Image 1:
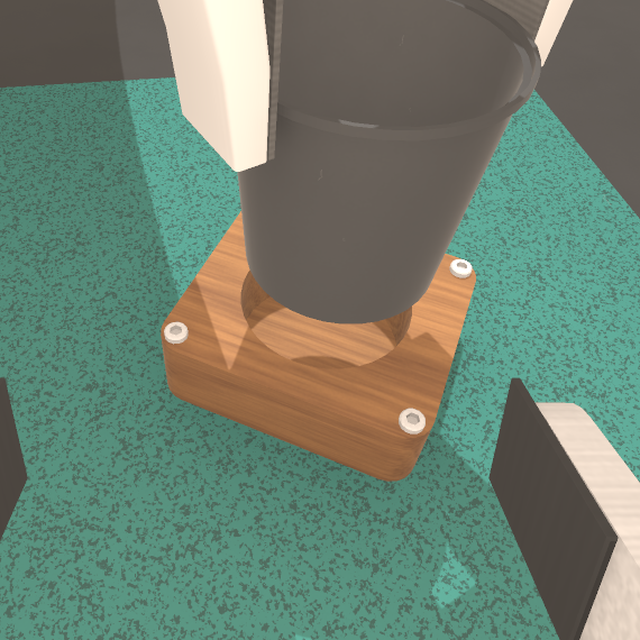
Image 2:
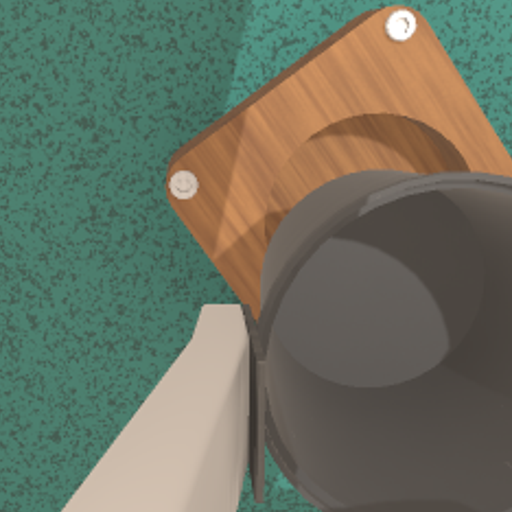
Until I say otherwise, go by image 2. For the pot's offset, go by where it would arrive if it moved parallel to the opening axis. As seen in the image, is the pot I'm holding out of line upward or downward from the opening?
downward
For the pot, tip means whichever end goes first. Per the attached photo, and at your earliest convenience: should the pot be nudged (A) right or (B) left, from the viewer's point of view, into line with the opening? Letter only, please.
A
